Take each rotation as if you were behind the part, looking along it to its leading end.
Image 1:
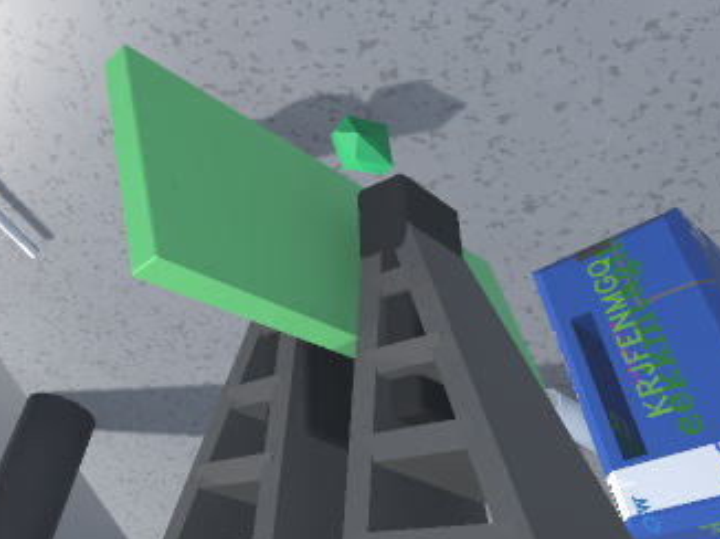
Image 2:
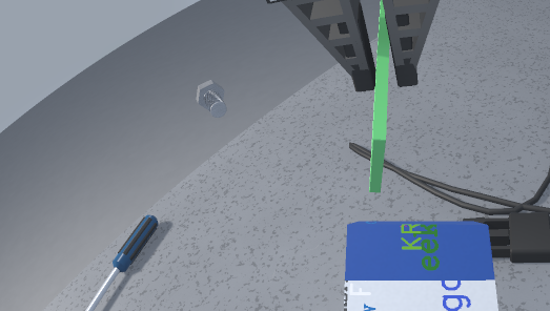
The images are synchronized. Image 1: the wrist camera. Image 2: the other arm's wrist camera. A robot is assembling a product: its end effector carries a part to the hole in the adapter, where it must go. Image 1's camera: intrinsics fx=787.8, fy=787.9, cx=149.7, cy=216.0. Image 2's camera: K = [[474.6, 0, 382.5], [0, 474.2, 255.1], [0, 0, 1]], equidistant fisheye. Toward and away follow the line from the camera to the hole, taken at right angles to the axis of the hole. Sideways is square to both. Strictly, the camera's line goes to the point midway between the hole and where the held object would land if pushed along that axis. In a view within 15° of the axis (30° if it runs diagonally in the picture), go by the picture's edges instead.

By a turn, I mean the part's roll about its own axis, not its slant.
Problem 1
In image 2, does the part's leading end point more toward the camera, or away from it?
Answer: toward

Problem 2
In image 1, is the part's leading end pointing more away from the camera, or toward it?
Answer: away

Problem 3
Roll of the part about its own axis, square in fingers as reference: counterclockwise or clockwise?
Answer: counterclockwise
